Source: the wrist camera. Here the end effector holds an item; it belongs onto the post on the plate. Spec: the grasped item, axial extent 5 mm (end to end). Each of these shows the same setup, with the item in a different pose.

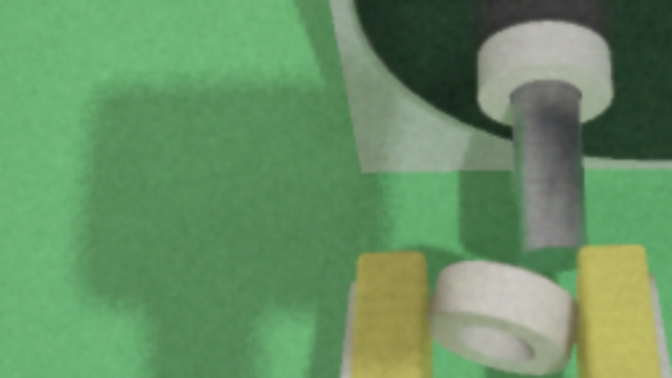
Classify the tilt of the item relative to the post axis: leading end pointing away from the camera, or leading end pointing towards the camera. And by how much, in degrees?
Away, 3°
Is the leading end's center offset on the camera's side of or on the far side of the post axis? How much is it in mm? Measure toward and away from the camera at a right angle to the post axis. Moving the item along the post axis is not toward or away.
Camera's side, 3 mm
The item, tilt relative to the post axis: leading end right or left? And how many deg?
Right, 17°
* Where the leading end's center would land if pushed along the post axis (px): (509, 251)
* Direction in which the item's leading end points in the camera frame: [0.25, -0.88, 0.40]
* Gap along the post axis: 5 mm

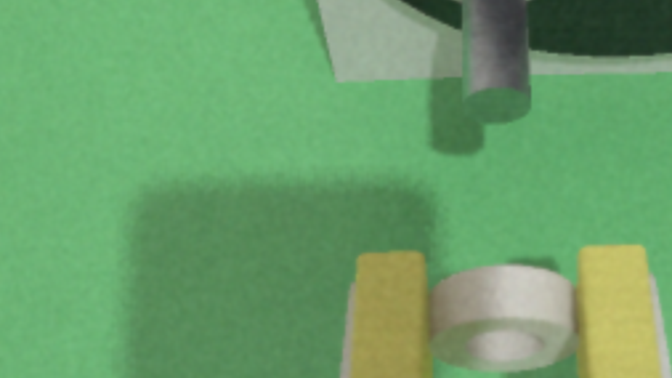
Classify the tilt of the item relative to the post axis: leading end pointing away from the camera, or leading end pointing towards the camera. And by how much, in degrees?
0°
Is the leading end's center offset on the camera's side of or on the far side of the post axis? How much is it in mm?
0 mm
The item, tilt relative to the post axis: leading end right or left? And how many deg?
0°
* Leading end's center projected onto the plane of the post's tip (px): (496, 106)
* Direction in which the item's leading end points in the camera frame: [-0.05, -0.91, 0.42]
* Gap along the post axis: 22 mm

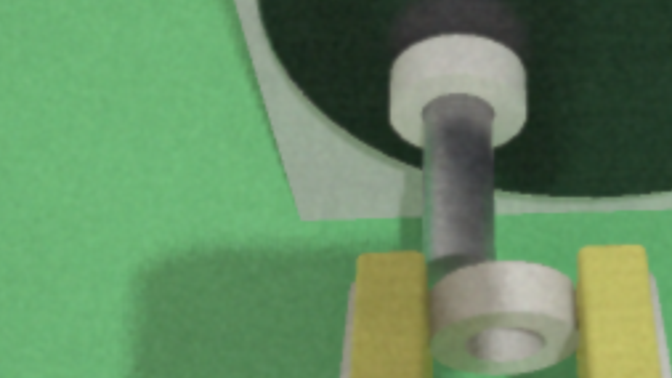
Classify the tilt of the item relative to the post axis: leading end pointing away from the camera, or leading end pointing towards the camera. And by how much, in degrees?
0°
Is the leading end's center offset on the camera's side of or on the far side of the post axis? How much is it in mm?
Far side, 1 mm
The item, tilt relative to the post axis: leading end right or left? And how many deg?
Left, 2°
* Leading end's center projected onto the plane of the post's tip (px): (501, 275)
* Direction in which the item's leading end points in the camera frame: [-0.07, -0.88, 0.47]
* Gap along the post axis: 2 mm

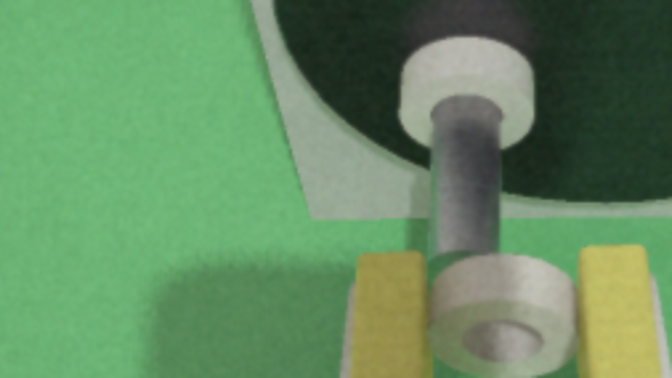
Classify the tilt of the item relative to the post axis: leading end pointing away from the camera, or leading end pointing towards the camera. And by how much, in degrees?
Away, 6°
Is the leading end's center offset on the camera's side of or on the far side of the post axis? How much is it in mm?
Camera's side, 1 mm
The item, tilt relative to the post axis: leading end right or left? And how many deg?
Right, 2°
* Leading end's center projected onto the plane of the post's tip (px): (504, 265)
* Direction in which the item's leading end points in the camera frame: [0.02, -0.82, 0.57]
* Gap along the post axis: 3 mm

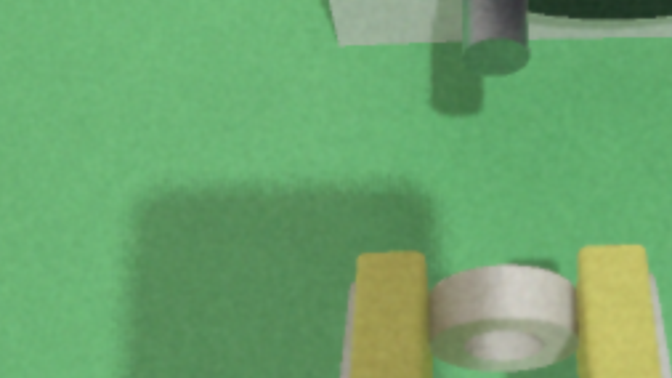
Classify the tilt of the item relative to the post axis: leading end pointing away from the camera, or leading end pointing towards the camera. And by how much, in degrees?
0°
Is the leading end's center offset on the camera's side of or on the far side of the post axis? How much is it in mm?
0 mm
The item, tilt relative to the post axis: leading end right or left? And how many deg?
0°
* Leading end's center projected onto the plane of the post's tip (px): (496, 57)
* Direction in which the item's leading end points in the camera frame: [-0.04, -0.91, 0.41]
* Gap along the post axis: 28 mm

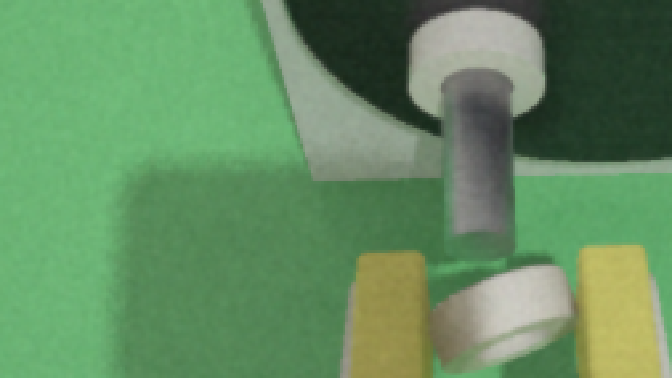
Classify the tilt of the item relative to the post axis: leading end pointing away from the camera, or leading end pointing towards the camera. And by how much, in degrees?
Towards, 9°
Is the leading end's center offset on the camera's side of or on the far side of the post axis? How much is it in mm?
0 mm
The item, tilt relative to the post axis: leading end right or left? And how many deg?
Left, 19°
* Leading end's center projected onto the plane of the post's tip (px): (492, 248)
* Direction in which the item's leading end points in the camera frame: [-0.36, -0.90, 0.24]
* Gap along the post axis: 5 mm

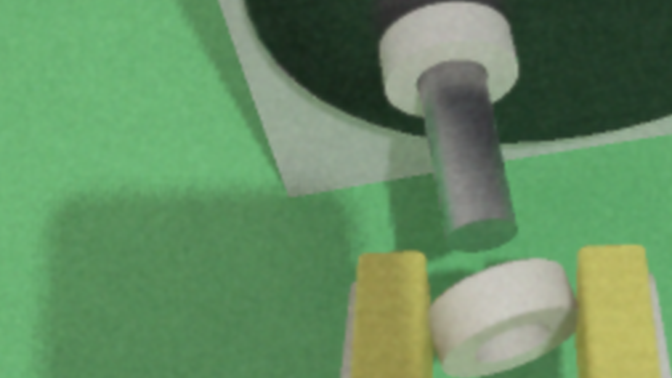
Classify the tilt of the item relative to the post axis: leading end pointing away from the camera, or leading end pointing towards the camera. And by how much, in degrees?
Towards, 1°
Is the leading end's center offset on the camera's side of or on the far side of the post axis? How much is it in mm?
0 mm
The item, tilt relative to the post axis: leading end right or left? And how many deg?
Left, 10°
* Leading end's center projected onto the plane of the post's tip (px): (482, 235)
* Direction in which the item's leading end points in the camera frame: [-0.35, -0.86, 0.36]
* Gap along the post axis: 7 mm

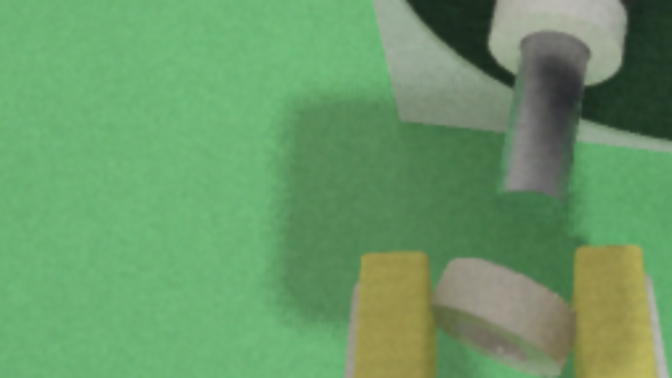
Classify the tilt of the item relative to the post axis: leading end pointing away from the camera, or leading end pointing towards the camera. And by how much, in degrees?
Towards, 4°
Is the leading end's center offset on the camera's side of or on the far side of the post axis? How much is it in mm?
0 mm
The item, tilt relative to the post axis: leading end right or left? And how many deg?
Right, 16°
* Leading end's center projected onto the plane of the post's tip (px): (529, 206)
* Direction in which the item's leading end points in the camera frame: [0.41, -0.86, 0.30]
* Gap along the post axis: 10 mm
